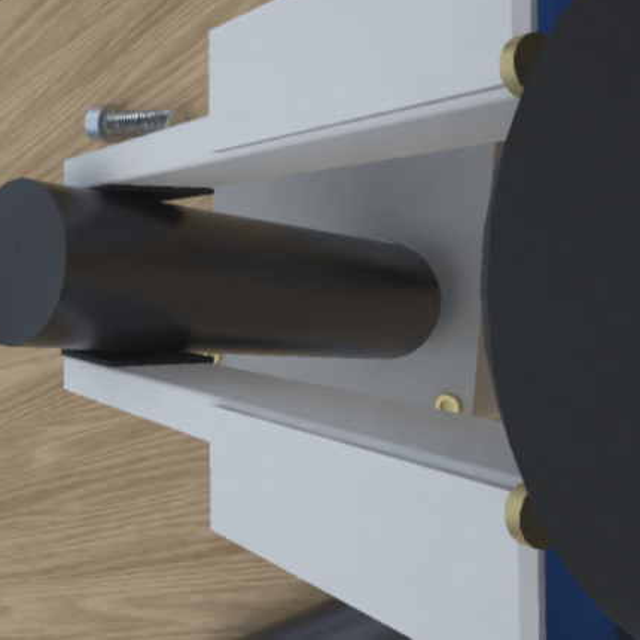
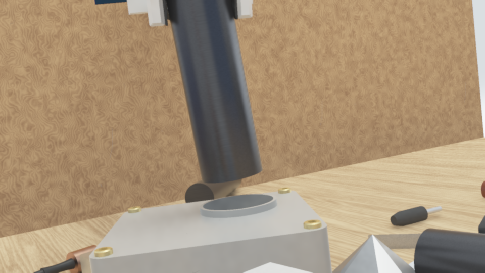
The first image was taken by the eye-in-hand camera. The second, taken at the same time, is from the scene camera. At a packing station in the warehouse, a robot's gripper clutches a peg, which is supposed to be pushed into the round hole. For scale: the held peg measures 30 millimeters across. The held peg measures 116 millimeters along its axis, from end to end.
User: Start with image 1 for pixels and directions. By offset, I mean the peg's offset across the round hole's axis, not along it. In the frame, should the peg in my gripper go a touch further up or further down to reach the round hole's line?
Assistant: up
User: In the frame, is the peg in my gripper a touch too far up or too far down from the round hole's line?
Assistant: down
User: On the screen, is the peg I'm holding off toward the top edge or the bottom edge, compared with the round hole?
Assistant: bottom
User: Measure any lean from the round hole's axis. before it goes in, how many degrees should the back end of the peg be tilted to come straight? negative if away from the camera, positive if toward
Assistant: +2°
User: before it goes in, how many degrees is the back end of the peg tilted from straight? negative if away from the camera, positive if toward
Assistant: -2°
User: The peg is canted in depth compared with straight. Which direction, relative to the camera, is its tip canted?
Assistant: Toward the camera
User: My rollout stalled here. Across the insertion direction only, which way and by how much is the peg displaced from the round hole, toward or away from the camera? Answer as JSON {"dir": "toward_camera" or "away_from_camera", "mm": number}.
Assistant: {"dir": "toward_camera", "mm": 12.4}
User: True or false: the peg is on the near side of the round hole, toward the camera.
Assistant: True
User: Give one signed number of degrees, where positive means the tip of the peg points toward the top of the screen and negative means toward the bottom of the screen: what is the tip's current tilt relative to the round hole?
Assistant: -4
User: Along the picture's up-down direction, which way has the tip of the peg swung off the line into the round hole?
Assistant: Downward
